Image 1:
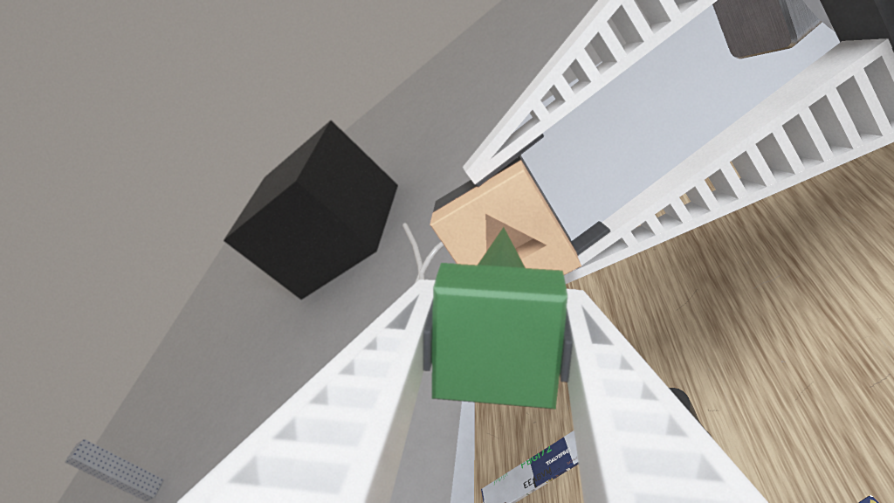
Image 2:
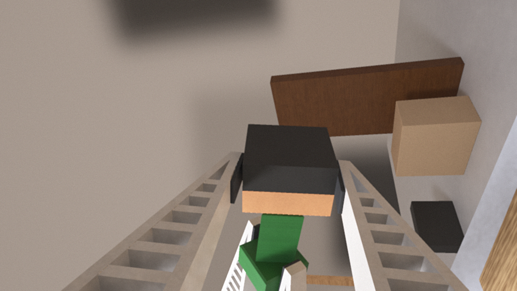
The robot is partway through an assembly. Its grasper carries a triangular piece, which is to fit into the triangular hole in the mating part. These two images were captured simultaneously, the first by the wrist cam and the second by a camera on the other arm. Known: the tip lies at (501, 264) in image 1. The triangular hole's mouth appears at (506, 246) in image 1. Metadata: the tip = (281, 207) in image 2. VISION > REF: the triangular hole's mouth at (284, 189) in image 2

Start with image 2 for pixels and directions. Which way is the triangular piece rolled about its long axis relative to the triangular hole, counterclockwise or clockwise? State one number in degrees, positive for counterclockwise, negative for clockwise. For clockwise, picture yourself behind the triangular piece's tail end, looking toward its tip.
-34
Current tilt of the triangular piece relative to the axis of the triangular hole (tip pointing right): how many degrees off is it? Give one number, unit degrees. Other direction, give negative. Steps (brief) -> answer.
Tip at (281, 207)
30 mm back along its center line: (274, 249)
If it were straight, that would be at (278, 251)
The difference has a component of 3.8 px left
At about 1.93 px/mm, that's 3.8 / 1.93 = 2.0 mm
Its tail end leans asin(2.0 / 30) = 4° that way, so its tip points right
Answer: 4
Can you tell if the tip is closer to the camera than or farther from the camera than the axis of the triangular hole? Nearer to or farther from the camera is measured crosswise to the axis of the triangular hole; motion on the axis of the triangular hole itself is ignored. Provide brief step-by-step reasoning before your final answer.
Image 2: tip at (281, 207), triangular hole at (284, 189)
Image 1: tip at (501, 264), triangular hole at (506, 246)
Let g be the gap along the axis, d the offset away from image 2's camera, and s the offset to the right in image 2
s ≈ -0.6 mm
In image 2 it looks 8.3 mm out along the axis: 0.78 g - 0.62 d = 8.3
In image 1 it looks -2.0 mm across the axis (right is positive): -0.87 d + 0.49 s = -2.0
Solving: g = 12.2 mm, d = 2.0 mm
Answer: Farther
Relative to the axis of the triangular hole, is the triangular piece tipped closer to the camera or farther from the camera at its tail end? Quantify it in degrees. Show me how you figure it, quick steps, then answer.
Tip at (281, 207)
30 mm back along its center line: (274, 249)
If it were straight, that would be at (278, 251)
The difference has a component of 1.1 px farther from the camera
At about 1.51 px/mm, that's 1.1 / 1.51 = 0.7 mm
Its tail end leans asin(0.7 / 30) = 1° that way, so its tip points closer to the camera
Answer: Farther, 1 degree
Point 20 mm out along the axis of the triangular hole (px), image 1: (509, 274)
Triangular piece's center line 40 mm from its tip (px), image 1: (497, 333)
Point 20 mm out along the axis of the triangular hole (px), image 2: (281, 222)
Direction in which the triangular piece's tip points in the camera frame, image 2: [0.09, -0.83, -0.54]
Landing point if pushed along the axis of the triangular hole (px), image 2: (283, 186)
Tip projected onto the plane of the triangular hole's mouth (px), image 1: (499, 248)
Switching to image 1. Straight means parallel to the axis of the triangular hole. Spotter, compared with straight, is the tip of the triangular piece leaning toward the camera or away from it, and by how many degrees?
Away from the camera, 3°
